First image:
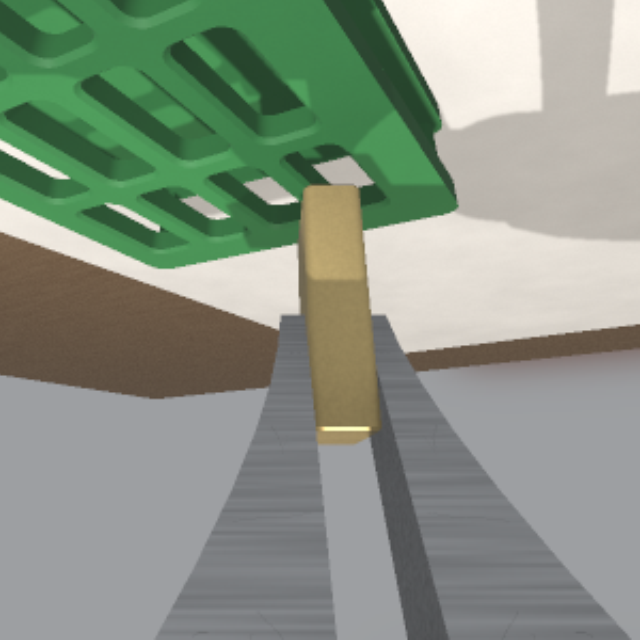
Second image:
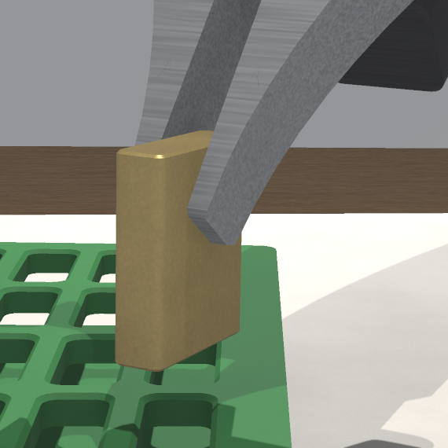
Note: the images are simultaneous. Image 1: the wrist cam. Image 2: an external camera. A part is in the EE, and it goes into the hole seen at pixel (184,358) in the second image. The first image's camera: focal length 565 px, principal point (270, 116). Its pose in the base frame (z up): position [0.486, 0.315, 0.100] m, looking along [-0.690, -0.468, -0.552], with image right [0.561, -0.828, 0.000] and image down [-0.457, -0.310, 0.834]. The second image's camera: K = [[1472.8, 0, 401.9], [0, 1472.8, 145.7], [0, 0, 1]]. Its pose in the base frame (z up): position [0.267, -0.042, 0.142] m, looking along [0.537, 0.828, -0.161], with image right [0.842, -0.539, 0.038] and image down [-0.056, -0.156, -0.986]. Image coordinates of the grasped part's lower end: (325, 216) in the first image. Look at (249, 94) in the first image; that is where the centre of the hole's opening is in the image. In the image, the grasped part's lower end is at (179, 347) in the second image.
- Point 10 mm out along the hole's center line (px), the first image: (248, 137)
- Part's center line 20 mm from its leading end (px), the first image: (330, 305)
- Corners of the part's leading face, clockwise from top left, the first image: (306, 184), (356, 184), (340, 242), (299, 242)
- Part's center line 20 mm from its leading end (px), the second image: (181, 256)
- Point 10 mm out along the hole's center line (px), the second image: (185, 317)
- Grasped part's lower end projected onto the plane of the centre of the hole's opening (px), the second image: (179, 407)
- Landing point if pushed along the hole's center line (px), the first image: (322, 166)

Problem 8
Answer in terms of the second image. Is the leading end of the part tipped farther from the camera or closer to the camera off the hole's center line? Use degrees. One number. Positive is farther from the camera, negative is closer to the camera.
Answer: 0

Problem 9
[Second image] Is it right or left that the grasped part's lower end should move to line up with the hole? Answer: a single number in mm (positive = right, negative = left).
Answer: +1.1

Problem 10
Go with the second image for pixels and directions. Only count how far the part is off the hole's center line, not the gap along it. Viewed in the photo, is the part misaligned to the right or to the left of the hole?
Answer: Left

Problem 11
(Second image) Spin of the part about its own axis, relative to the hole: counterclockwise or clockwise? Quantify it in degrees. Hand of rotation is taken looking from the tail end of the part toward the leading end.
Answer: 29 degrees clockwise

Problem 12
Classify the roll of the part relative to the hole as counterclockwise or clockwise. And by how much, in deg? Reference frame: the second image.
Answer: 29 degrees clockwise

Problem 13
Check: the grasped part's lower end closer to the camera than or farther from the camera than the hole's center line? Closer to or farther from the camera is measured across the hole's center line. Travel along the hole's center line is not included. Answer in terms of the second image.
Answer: Closer

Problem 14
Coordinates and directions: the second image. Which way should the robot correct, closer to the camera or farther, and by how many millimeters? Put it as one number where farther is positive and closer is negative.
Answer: +34.1 mm

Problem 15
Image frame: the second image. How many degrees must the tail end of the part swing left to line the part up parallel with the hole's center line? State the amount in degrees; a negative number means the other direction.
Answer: 0

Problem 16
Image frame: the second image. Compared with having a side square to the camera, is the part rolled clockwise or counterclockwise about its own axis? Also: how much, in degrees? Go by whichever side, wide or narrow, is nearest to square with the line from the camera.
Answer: 31 degrees clockwise

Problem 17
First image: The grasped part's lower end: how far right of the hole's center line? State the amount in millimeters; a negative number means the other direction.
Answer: +15.7

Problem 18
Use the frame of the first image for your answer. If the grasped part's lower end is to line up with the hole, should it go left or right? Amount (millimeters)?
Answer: 15.7 mm left
